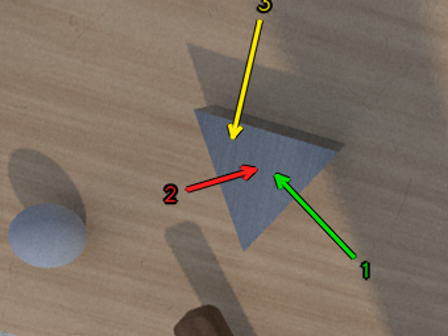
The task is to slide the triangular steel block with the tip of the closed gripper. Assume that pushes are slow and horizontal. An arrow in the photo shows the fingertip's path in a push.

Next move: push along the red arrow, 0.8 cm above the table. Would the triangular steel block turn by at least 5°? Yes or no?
No
